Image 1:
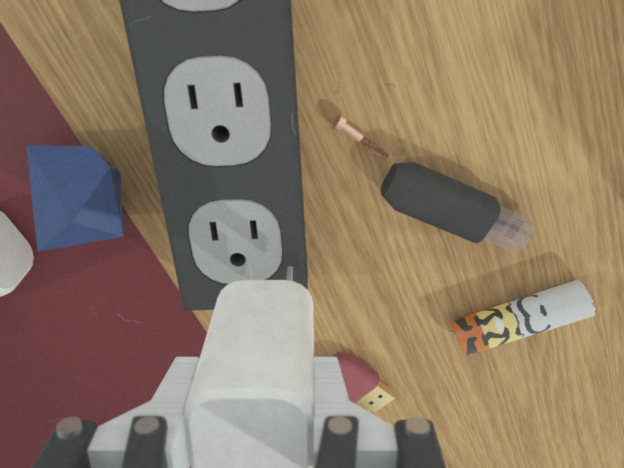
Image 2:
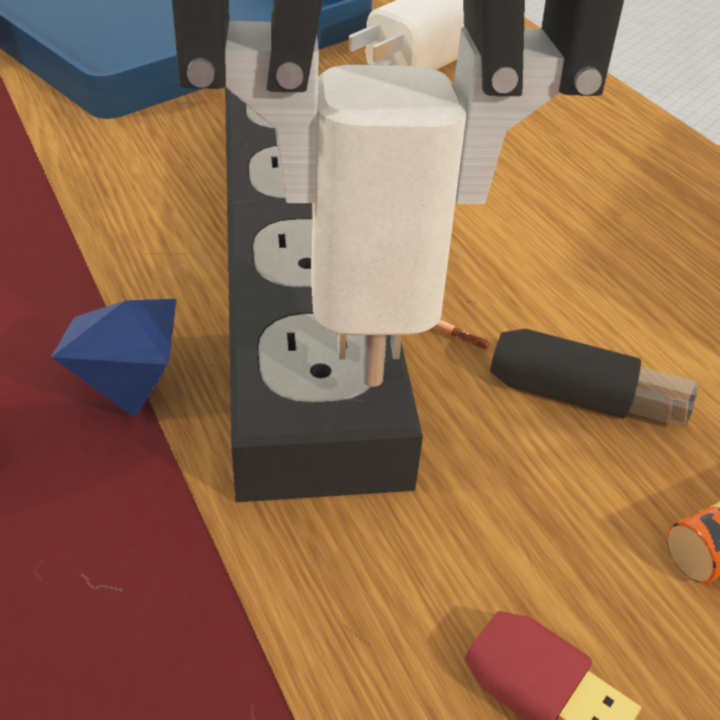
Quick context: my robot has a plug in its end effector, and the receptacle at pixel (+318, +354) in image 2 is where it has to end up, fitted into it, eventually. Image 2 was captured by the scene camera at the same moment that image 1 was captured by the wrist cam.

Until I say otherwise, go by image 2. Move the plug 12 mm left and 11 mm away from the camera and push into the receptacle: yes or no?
No. Tilt the plug's rear end 6 deg towards the camera, pivoting on its tip. Turn it 3 deg counterclockwise, as seen from its rear end. Then make that move, and slide it straight in.
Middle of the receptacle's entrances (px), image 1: (235, 244)
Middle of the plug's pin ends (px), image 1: (270, 288)
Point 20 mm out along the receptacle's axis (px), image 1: (226, 280)
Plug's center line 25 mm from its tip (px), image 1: (264, 334)
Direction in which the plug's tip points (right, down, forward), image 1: [0.00, -0.42, 0.91]
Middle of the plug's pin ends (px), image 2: (370, 365)
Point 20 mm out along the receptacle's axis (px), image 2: (320, 290)
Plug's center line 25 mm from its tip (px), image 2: (376, 273)
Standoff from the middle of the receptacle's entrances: 7 mm
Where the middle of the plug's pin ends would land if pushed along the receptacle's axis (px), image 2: (368, 388)
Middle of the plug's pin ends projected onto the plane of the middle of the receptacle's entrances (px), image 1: (272, 275)
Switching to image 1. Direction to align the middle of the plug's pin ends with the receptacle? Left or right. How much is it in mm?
13 mm left
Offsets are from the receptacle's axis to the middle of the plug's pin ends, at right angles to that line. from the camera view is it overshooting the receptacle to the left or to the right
to the right
